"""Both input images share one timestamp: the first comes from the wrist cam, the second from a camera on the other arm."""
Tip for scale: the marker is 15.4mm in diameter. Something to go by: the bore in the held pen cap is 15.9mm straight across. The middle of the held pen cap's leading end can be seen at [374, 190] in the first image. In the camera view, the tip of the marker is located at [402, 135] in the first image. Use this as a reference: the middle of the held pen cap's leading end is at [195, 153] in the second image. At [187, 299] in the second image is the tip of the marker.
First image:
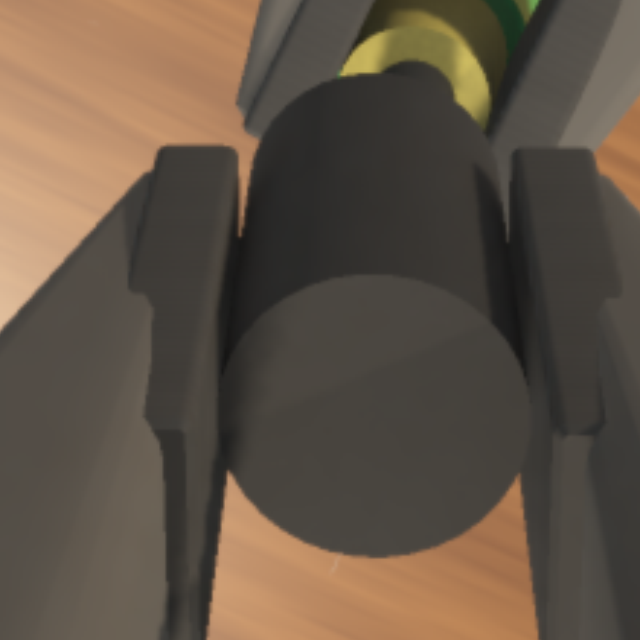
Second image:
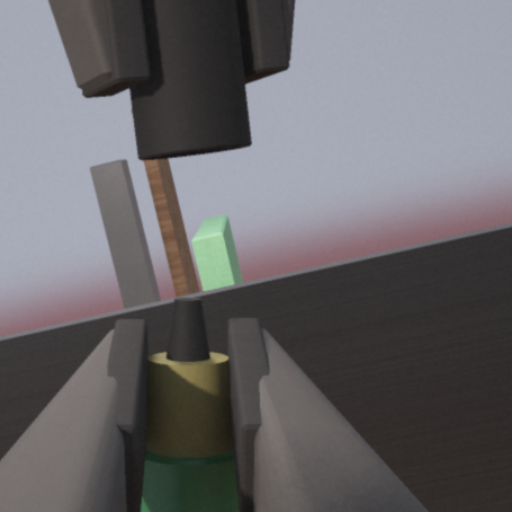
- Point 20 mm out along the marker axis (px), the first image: [378, 214]
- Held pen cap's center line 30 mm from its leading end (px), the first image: [373, 367]
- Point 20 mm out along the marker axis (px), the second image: [186, 181]
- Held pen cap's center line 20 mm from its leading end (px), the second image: [180, 30]
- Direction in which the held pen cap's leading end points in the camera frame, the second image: [0.12, 0.99, 0.08]
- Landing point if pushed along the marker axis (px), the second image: [196, 301]
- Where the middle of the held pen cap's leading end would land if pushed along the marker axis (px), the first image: [404, 95]

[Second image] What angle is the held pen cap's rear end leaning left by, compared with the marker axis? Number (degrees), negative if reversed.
6

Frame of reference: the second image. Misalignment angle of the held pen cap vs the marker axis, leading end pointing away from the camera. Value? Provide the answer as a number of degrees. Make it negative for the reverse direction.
0

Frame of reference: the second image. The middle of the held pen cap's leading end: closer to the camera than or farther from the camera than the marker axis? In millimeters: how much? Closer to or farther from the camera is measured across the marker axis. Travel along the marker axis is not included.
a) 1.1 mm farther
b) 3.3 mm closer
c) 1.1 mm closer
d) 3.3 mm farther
b

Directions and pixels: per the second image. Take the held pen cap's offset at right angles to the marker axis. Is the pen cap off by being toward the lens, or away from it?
Toward the lens, 3.3 mm.

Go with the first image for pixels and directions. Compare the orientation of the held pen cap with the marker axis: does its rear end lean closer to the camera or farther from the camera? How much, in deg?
Farther, 1°
